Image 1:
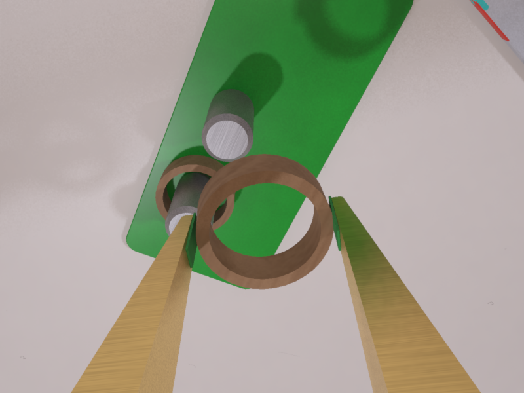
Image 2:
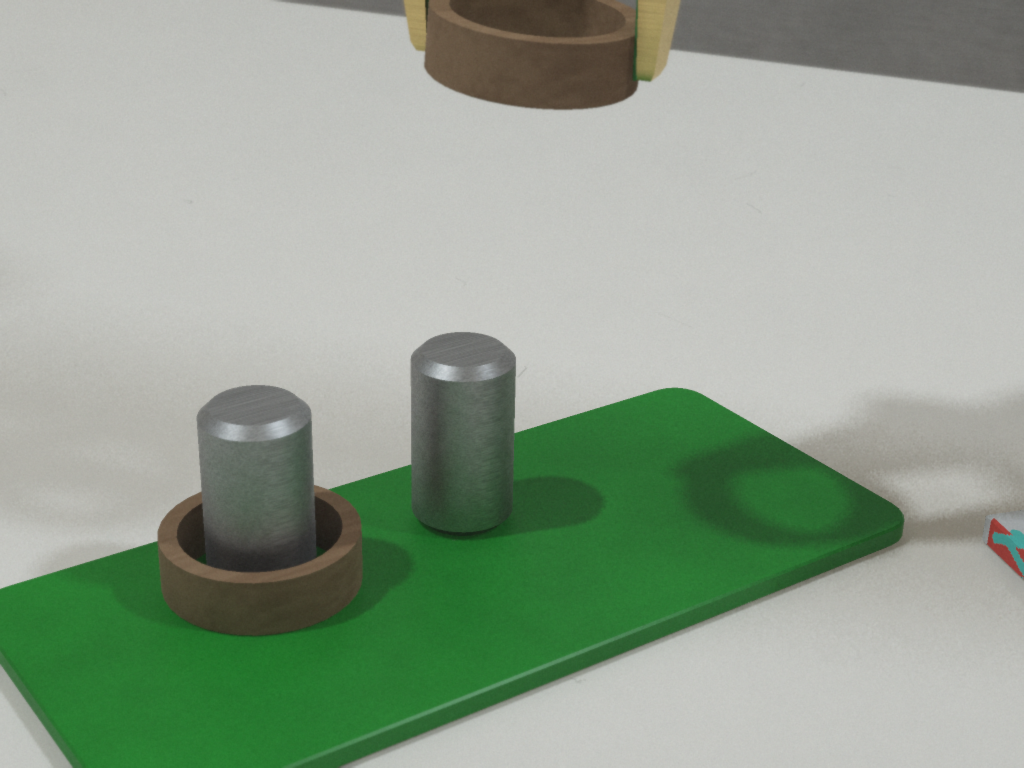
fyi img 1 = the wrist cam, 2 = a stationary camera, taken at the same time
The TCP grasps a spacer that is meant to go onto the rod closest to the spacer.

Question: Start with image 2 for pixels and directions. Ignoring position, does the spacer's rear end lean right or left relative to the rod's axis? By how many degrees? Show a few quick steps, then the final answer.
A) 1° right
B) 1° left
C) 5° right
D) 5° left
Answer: Leading end at [531, 74]
10 mm back along its center line: [537, 16]
If it were straight, that would be at [532, 15]
The difference has a component of 4.6 px right
At about 6.06 px/mm, that's 4.6 / 6.06 = 0.8 mm
Its rear end leans asin(0.8 / 10) = 5° that way, so its leading end points left
Final answer: C

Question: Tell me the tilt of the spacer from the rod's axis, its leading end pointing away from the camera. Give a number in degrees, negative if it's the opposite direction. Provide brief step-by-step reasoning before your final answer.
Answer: If it were straight, the spacer would be seen about 75° from end-on
It's seen about 73° from end-on
Its rear end leans 75 - 73 = 2° toward the camera, so its leading end points away from the camera
Final answer: 2

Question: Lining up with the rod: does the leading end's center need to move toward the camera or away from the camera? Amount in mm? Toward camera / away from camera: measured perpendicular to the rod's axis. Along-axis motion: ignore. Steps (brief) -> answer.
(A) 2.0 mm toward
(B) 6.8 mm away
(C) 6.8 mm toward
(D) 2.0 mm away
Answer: Image 2: leading end at [531, 74], rod at [463, 349]
Image 1: leading end at [262, 213], rod at [227, 140]
Let g be the gap along the axis, d the offset away from image 2's camera, and s the offset to the right in image 2
s ≈ 11.0 mm
In image 2 it looks 46.1 mm out along the axis: 0.91 g + 0.42 d - 0.01 s = 46.1
In image 1 it looks 18.4 mm out along the axis: 0.38 g - 0.69 d - 0.62 s = 18.4
Solving: g = 53.9 mm, d = -6.8 mm
Final answer: B

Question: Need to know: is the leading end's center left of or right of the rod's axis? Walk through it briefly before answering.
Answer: Leading end at [531, 74], rod at [463, 349]
Gap along the axis ≈ 54.0 mm
Pushed straight on, it lands at [523, 366]
Its miss has a component of 60.2 px right
Scale that way ≈ 5.45 px/mm
Offset = 60.2 / 5.45 = 11.0 mm
Final answer: right

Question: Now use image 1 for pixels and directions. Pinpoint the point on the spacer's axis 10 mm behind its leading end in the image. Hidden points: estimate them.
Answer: [265, 232]

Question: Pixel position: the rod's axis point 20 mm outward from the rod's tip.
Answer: [223, 162]

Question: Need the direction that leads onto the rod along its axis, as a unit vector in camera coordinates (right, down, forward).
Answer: [0.00, -0.48, 0.88]

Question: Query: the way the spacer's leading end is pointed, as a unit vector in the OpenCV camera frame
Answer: [-0.08, -0.46, 0.88]

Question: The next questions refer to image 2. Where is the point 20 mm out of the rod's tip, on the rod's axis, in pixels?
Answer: [464, 248]

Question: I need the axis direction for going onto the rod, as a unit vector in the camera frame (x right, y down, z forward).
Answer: [-0.02, 0.90, 0.44]

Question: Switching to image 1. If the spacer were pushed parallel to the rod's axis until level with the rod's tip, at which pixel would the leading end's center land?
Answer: [261, 140]

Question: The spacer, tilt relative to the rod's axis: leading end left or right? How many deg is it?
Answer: 5° left

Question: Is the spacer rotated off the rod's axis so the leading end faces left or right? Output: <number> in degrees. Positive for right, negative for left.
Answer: -5
